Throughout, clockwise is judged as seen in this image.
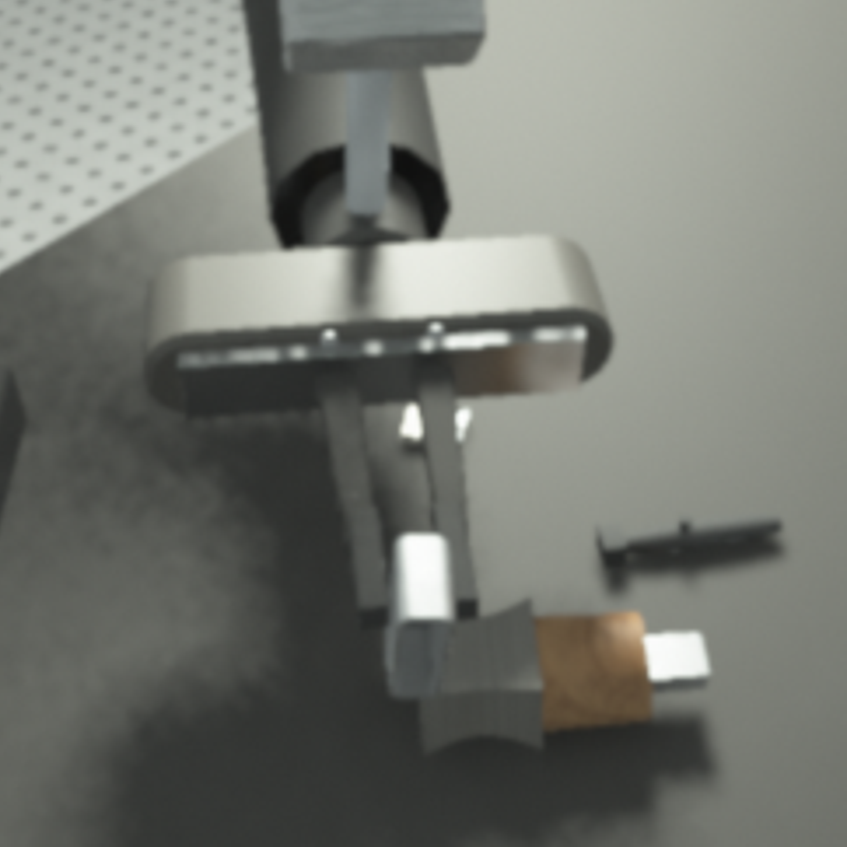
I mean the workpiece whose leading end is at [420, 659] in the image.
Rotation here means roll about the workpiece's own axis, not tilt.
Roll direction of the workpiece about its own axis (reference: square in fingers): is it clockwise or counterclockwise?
Clockwise
